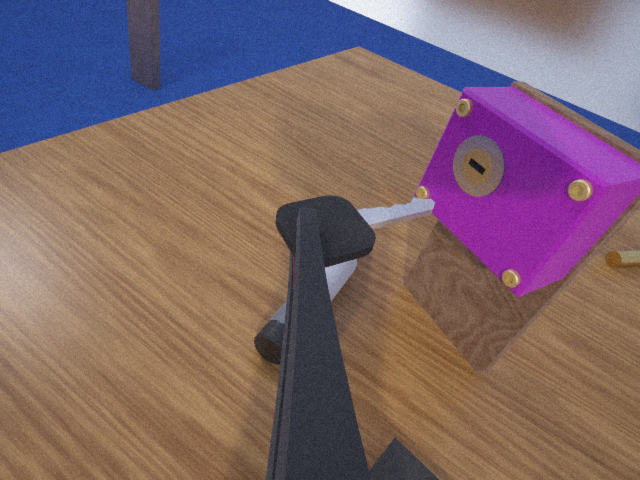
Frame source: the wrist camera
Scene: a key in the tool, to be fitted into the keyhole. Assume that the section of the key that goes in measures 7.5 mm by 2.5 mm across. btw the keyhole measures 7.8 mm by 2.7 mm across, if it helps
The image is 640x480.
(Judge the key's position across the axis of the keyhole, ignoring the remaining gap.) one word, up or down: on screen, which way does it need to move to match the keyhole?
up
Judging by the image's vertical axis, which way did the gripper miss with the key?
Down
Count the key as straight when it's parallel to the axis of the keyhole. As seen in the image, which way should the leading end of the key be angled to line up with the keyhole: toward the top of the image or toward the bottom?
bottom
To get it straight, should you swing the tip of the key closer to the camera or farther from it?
farther
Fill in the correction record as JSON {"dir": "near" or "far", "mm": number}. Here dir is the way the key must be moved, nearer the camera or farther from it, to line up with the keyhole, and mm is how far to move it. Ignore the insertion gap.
{"dir": "near", "mm": 1}
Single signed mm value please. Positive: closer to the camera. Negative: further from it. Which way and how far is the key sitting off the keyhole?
-1
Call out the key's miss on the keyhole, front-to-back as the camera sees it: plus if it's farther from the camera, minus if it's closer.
+1 mm
